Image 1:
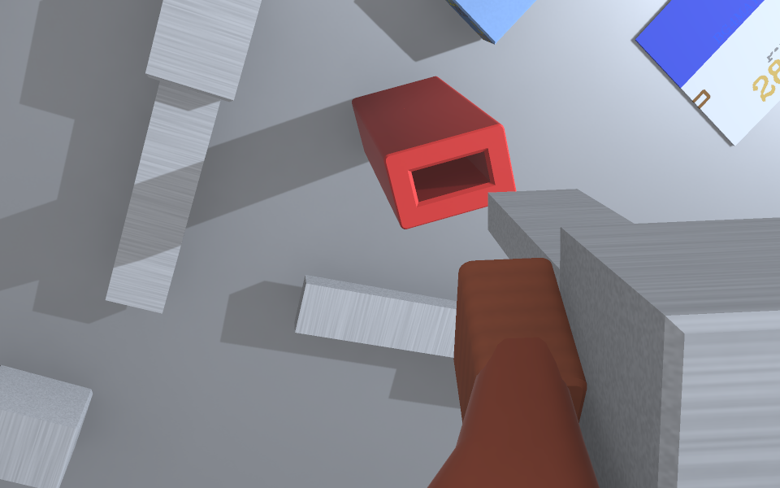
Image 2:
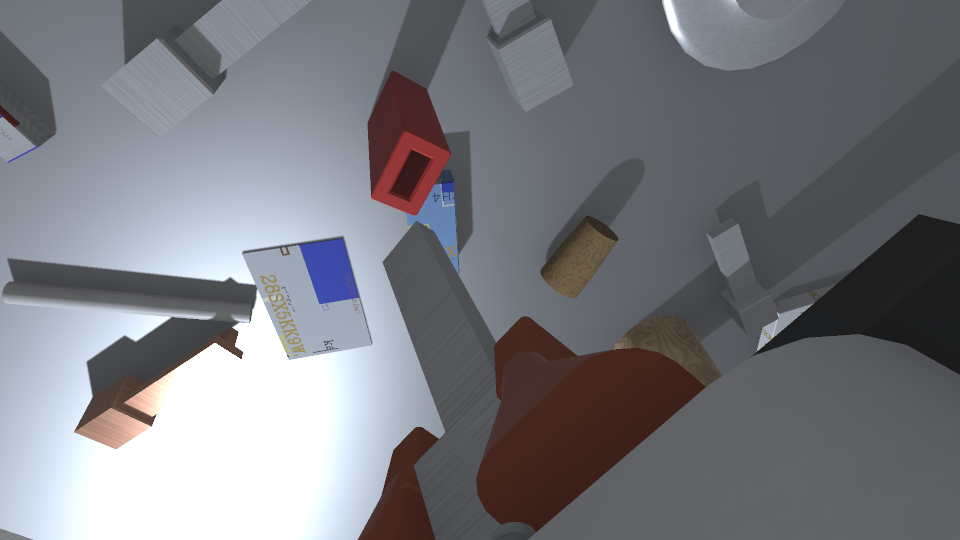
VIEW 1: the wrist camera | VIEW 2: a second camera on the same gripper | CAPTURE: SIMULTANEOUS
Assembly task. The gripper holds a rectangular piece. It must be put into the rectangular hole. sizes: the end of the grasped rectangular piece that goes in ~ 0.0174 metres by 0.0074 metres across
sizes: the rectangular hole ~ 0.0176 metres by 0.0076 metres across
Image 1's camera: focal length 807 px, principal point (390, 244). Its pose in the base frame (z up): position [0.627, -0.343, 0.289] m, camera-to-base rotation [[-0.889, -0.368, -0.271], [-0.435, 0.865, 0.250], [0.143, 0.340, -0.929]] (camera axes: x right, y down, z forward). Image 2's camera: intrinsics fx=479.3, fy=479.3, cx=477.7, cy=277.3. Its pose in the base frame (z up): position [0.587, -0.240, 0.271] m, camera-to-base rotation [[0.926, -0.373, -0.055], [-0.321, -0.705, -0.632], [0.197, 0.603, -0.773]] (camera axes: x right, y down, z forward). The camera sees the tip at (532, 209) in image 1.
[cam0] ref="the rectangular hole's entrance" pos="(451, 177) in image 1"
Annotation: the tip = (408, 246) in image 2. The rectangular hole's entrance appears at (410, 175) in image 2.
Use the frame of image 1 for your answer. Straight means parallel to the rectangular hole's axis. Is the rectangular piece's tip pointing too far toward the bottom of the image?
Yes
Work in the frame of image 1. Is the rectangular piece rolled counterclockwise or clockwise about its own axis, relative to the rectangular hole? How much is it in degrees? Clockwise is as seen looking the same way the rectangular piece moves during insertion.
12 degrees clockwise
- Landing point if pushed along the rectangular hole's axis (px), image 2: (400, 196)
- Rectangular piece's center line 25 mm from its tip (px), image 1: (563, 237)
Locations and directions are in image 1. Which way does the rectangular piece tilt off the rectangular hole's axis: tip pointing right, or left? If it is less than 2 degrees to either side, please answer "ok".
Right
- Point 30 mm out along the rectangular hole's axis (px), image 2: (419, 218)
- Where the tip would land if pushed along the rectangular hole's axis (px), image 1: (488, 166)
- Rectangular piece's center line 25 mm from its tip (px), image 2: (430, 295)
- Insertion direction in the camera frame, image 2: [-0.20, -0.60, 0.77]
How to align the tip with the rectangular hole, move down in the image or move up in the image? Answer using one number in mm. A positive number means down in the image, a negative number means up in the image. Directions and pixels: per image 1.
2.4
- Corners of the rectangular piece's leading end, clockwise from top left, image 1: (487, 192), (577, 188), (576, 226), (488, 230)
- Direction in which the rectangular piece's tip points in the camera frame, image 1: [-0.04, -0.23, 0.97]
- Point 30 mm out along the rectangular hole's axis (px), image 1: (484, 217)
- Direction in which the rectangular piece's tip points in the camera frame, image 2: [-0.35, -0.58, 0.73]
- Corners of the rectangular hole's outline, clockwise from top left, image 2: (412, 150), (431, 159), (409, 199), (390, 191)
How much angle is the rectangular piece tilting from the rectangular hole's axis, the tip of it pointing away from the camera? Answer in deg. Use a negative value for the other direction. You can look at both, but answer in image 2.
-1
